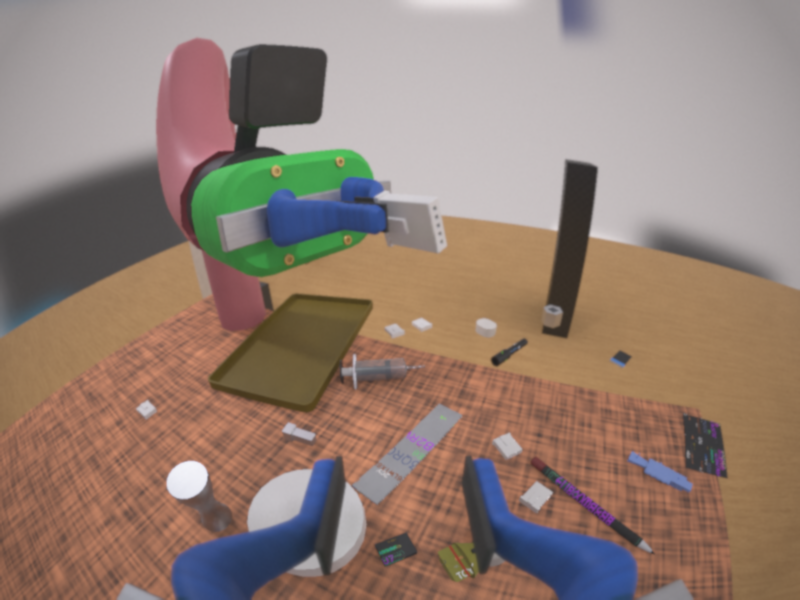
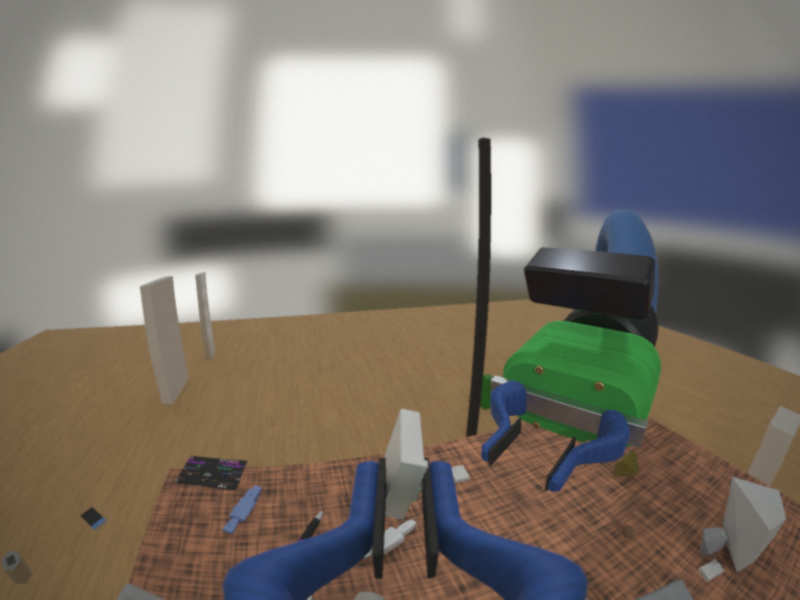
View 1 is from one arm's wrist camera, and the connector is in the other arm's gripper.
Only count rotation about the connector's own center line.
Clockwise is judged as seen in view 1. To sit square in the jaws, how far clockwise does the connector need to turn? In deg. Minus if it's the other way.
15
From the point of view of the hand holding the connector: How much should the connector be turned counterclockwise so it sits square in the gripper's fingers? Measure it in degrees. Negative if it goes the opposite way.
15
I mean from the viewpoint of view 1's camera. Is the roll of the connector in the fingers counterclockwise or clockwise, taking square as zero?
counterclockwise
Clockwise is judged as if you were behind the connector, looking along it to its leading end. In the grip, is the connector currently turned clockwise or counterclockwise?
clockwise
